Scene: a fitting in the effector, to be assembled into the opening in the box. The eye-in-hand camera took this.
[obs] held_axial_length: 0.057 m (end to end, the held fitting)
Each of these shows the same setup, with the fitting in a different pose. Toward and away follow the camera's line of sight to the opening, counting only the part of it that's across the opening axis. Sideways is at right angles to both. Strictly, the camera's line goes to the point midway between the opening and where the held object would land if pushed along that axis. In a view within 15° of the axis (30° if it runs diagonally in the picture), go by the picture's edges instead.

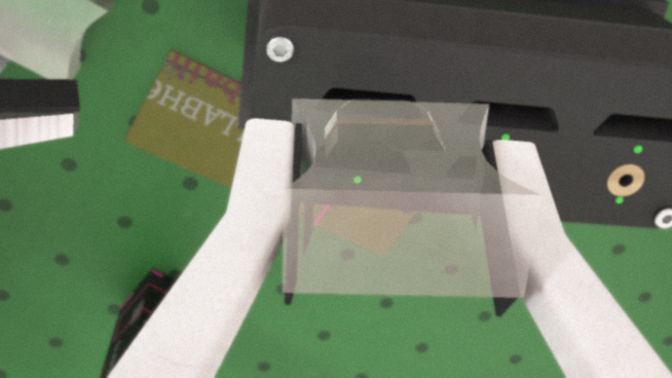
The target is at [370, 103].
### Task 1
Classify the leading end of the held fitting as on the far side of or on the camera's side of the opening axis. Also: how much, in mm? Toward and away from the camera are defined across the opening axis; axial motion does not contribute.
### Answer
Camera's side, 1.3 mm
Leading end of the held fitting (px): [380, 108]
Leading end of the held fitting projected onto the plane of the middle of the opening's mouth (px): [376, 97]
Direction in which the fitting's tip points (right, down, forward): [-0.01, -0.38, 0.92]

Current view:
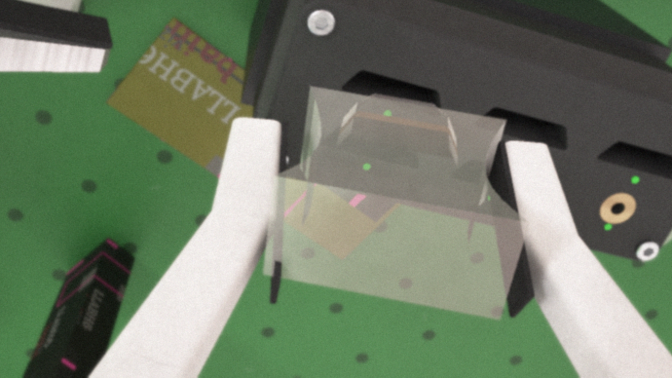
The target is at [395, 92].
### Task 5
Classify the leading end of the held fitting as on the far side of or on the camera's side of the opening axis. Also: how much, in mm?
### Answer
Camera's side, 0.3 mm
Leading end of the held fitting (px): [402, 107]
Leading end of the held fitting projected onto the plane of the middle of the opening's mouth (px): [396, 91]
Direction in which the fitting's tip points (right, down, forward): [0.13, -0.41, 0.90]

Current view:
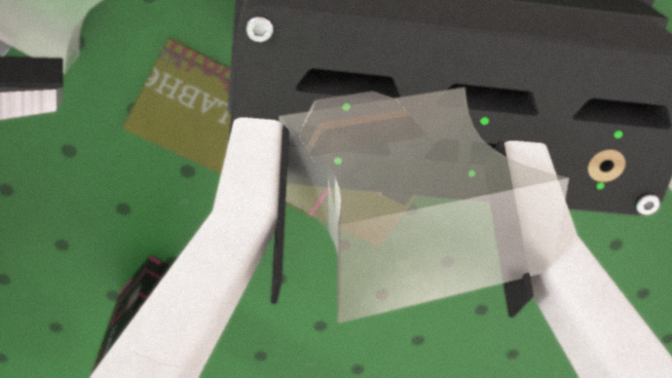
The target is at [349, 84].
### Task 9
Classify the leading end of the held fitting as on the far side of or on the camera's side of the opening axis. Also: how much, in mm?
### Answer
Camera's side, 0.5 mm
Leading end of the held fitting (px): [344, 103]
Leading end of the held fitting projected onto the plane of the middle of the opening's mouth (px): [342, 83]
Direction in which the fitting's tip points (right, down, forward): [-0.31, -0.43, 0.85]

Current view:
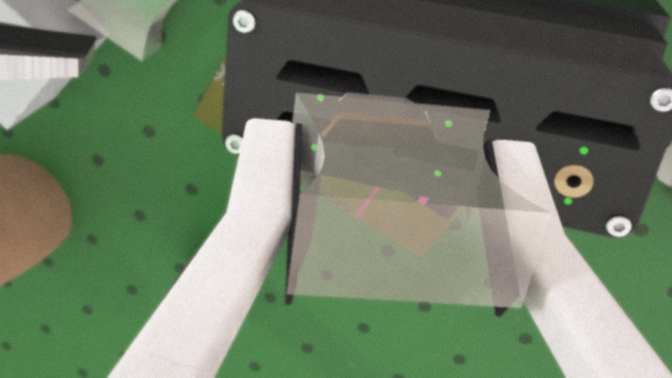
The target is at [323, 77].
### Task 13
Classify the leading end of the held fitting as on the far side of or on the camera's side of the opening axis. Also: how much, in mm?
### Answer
Camera's side, 12.1 mm
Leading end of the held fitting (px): [375, 103]
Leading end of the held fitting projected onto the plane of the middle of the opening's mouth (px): [389, 66]
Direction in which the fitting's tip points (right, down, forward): [-0.06, -0.44, 0.90]

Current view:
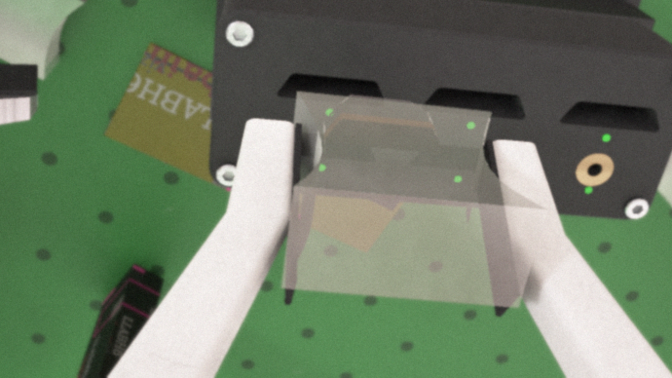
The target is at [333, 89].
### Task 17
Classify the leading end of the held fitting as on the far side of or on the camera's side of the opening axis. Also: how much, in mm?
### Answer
Far side, 3.5 mm
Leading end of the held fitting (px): [379, 106]
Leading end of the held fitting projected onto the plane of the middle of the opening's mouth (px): [375, 93]
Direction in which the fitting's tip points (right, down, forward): [-0.03, -0.41, 0.91]

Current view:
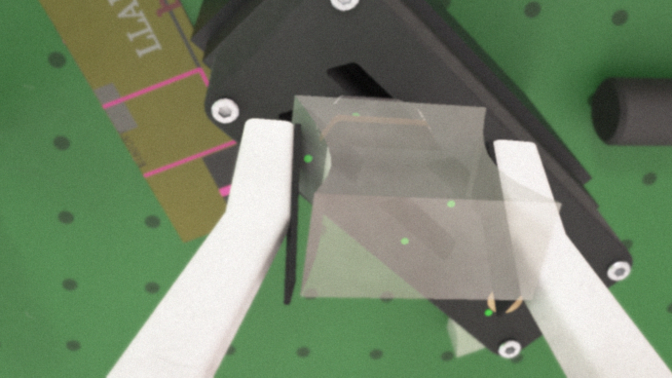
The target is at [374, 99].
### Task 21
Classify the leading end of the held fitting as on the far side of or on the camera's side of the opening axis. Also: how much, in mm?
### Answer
Far side, 0.9 mm
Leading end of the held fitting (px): [369, 105]
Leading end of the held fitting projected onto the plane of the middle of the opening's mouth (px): [368, 104]
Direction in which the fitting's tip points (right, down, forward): [-0.13, -0.41, 0.90]
